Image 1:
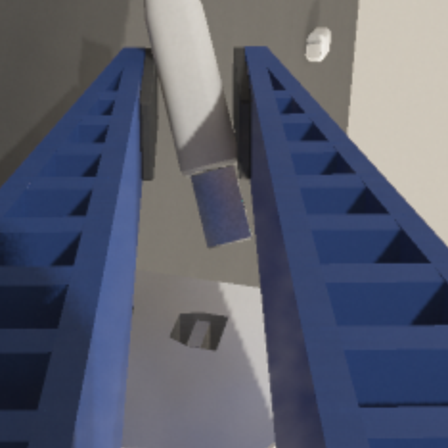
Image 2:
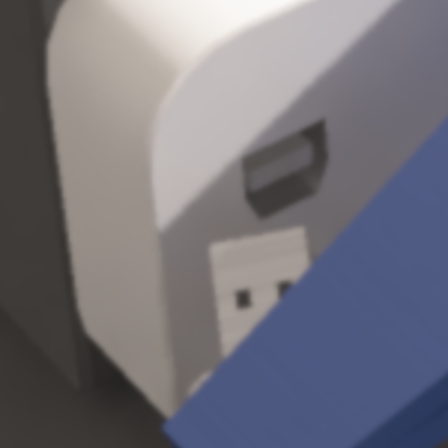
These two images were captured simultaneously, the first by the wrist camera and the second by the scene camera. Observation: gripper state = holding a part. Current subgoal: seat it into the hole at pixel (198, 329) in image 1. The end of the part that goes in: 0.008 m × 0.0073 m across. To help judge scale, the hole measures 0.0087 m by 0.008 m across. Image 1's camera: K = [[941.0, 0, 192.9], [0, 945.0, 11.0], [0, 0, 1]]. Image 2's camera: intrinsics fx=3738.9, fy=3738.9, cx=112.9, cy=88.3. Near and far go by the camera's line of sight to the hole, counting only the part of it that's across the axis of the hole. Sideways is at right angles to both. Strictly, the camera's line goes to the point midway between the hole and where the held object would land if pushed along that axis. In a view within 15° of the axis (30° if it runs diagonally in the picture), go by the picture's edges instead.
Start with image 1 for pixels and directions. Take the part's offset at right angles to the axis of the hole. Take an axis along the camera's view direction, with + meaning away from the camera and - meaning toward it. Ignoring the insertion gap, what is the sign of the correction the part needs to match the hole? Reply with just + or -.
-
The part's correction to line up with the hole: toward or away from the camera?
Toward
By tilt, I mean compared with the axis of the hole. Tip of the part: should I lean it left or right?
Left.
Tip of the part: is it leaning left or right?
Right.
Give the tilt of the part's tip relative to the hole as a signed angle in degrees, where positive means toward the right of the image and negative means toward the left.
+14°
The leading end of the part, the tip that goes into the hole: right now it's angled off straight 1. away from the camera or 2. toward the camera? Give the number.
2
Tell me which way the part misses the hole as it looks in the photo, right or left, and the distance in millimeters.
Right, 5 millimeters
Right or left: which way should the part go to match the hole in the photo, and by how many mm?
Left, 5 mm
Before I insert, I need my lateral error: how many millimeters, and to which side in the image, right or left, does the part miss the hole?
5 mm, right
